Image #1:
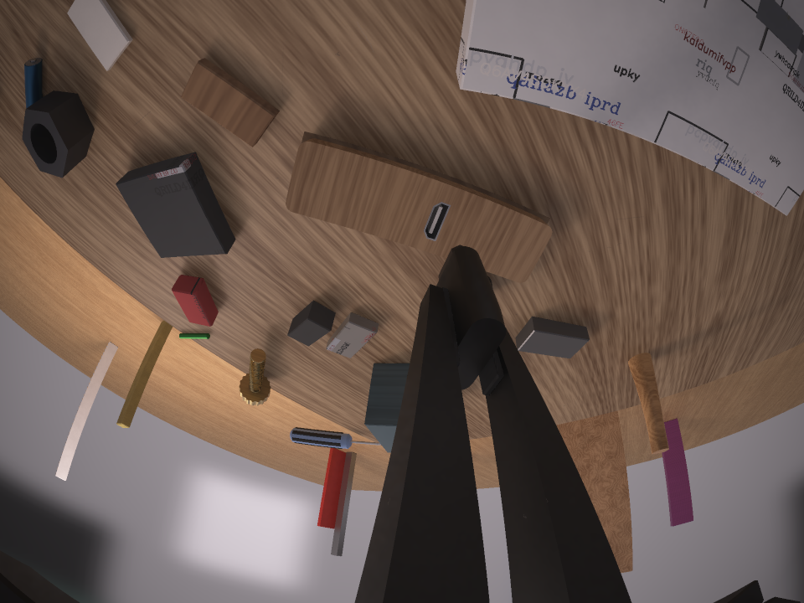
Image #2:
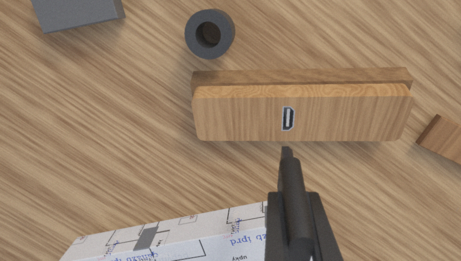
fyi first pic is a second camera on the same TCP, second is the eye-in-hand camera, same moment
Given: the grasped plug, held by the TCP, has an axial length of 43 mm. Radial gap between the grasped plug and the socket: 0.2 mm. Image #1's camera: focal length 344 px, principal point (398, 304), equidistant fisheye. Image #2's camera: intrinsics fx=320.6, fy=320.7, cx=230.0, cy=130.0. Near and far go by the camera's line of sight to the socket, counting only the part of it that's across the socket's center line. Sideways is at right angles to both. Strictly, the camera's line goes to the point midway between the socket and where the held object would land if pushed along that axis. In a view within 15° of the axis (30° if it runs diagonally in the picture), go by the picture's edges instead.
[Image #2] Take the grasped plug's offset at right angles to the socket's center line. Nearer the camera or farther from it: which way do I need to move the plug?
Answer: Farther from it.
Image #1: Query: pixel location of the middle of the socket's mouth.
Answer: (435, 221)
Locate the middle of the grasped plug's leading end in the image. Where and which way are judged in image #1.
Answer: (451, 264)
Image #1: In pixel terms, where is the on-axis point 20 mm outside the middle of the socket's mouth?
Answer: (442, 241)
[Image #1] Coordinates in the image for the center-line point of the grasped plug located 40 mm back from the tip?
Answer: (469, 349)
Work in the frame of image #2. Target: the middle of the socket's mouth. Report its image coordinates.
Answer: (288, 118)
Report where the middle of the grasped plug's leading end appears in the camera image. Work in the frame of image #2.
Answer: (285, 157)
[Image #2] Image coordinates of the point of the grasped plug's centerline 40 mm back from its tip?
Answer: (298, 246)
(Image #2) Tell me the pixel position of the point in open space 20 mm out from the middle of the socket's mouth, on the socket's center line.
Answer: (290, 147)
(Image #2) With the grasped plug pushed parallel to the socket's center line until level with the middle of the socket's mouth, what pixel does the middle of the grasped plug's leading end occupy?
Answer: (282, 114)
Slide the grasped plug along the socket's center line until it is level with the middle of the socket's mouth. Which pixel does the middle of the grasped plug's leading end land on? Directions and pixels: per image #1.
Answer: (439, 230)
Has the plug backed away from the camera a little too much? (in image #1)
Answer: Yes
